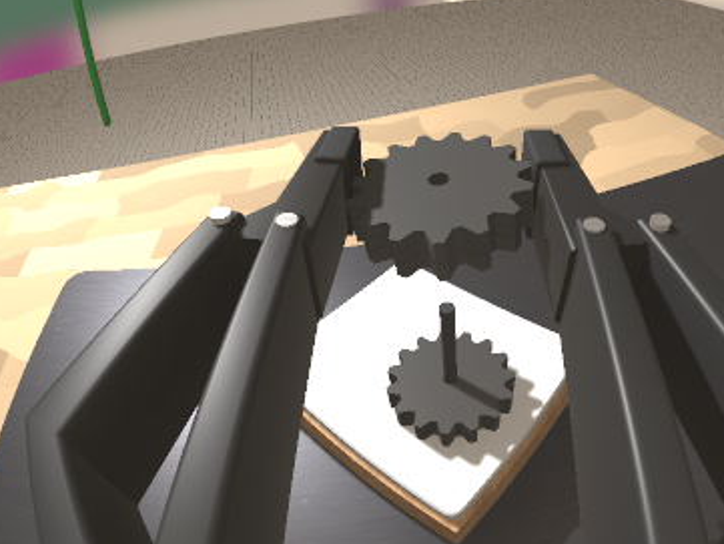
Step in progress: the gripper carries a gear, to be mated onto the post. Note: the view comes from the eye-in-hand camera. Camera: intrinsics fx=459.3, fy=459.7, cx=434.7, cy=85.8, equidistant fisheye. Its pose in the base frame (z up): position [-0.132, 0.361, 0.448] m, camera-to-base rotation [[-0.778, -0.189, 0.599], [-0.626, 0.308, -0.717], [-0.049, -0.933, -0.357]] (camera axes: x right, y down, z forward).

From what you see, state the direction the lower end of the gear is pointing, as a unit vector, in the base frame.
[-0.04, -0.08, -1.00]
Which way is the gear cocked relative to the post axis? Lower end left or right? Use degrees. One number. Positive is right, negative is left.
+4
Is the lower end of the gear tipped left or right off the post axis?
Right
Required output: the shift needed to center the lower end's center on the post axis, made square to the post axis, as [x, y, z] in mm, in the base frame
[-0.6, 1.5, 0.0]
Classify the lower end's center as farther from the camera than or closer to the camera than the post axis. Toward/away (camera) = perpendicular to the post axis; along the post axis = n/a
Farther
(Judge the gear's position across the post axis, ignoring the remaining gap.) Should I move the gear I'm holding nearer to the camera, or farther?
I should move it nearer.
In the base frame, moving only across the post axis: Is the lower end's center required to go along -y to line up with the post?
No
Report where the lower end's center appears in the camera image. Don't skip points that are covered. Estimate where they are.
(443, 214)
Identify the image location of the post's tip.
(446, 307)
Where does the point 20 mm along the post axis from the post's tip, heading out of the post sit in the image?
(444, 263)
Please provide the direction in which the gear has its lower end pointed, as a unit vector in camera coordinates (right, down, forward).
[0.12, 0.91, 0.39]
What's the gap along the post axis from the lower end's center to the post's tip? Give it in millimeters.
37 mm
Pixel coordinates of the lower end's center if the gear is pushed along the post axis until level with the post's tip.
(448, 303)
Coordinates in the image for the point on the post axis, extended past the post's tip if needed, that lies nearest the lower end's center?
(442, 218)
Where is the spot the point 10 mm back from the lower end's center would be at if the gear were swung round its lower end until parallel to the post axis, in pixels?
(442, 185)
